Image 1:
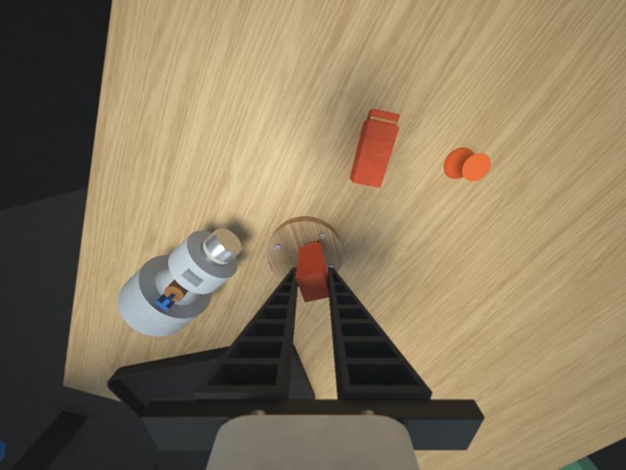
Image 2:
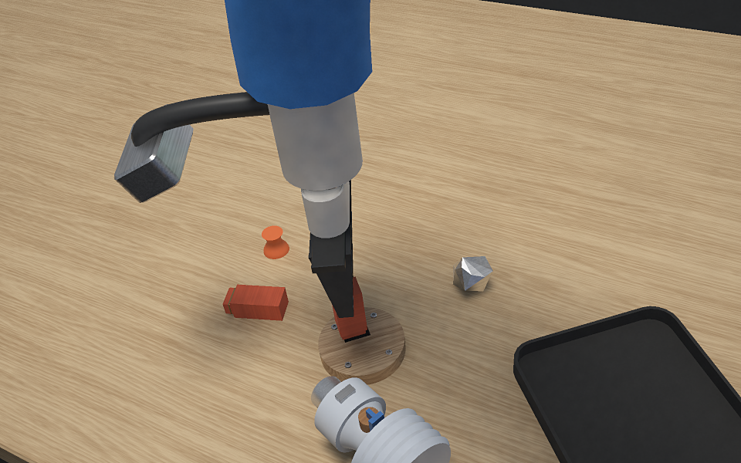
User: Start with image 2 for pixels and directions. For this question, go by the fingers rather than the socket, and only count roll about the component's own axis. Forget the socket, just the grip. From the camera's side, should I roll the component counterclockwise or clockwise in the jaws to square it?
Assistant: clockwise

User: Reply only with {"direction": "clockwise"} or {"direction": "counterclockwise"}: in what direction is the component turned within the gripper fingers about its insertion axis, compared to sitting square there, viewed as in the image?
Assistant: {"direction": "counterclockwise"}

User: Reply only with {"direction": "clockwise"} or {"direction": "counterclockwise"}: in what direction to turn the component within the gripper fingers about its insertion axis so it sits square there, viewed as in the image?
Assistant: {"direction": "clockwise"}

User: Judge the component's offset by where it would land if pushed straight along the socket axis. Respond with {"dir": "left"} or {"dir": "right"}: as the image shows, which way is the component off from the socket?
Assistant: {"dir": "left"}

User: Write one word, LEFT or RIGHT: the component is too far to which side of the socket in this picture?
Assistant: LEFT

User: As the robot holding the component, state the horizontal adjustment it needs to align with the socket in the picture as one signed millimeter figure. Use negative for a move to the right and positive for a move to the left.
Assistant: -2.3 mm
